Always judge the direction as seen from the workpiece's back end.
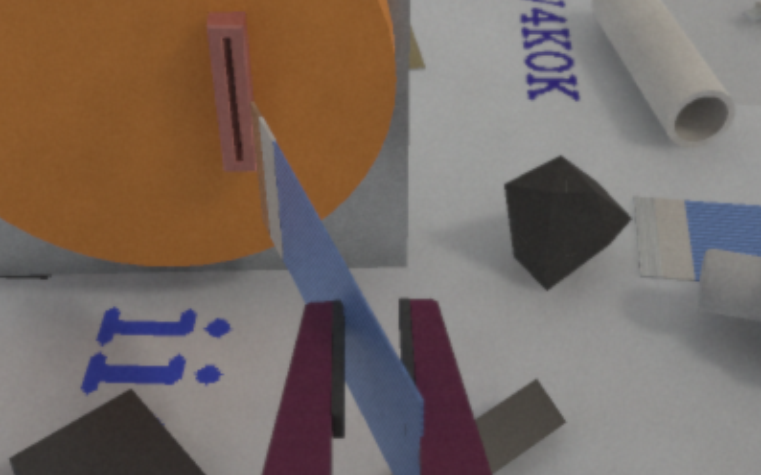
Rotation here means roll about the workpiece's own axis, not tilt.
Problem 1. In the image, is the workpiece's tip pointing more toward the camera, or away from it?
Away

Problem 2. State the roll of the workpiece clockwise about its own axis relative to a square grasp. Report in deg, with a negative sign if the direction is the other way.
0
